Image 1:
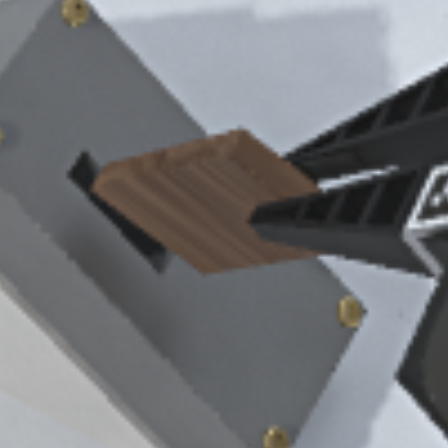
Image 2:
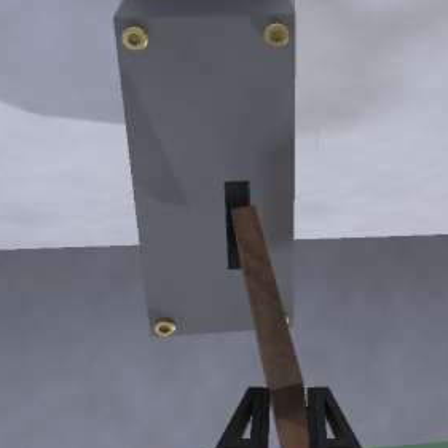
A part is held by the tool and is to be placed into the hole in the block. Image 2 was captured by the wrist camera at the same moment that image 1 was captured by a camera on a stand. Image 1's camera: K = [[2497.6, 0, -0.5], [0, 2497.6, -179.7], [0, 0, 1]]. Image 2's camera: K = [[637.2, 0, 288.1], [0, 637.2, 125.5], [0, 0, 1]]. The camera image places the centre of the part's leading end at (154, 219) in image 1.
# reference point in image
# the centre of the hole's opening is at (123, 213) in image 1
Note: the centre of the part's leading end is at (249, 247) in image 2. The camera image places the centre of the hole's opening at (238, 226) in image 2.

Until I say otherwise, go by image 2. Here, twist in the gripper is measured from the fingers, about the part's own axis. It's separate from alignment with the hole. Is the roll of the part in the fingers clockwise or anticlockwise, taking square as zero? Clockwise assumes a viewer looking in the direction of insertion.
Anticlockwise

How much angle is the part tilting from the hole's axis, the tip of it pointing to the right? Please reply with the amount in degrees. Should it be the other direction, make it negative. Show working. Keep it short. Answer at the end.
Tip at (249, 247)
50 mm back along its center line: (284, 391)
If it were straight, that would be at (258, 376)
The difference has a component of 25.8 px to the right
At about 4.3 px/mm, that's 25.8 / 4.3 = 6.0 mm
Its back end leans asin(6.0 / 50) = 7° that way, so its tip points to the left
Answer: -7

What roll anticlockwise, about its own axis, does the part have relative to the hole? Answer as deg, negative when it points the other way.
+7

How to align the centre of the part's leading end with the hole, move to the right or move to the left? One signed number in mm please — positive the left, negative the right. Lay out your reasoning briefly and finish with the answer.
Tip at (249, 247), hole at (238, 226)
Gap along the axis ≈ 12.7 mm
Pushed straight in, it lands at (248, 224)
Its miss has a component of 9.9 px to the right
Scale that way ≈ 3.15 px/mm
Offset = 9.9 / 3.15 = 3.1 mm
Answer: +3.1

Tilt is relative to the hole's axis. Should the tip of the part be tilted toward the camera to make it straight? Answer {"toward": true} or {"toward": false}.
{"toward": false}

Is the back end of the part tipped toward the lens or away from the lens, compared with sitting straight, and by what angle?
Away from the lens, 8°

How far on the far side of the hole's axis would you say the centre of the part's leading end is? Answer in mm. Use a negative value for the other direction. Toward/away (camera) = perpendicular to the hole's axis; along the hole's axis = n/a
-0.7

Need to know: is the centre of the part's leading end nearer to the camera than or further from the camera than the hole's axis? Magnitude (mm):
Nearer, 0.7 mm
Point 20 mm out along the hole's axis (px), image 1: (179, 203)
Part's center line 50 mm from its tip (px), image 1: (271, 194)
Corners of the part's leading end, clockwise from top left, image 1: (105, 163), (216, 248), (202, 275), (90, 190)
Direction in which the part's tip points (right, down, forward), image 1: [-0.42, 0.24, 0.88]
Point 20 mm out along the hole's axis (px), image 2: (240, 265)
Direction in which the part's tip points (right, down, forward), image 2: [-0.21, -0.52, 0.83]
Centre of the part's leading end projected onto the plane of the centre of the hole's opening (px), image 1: (118, 225)

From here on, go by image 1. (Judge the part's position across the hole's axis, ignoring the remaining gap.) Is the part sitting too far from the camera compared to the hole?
No

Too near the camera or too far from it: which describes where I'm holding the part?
Too near the camera.

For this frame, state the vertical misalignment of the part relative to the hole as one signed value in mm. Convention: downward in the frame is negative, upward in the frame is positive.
-2.6 mm

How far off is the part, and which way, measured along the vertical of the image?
2.6 mm toward the bottom
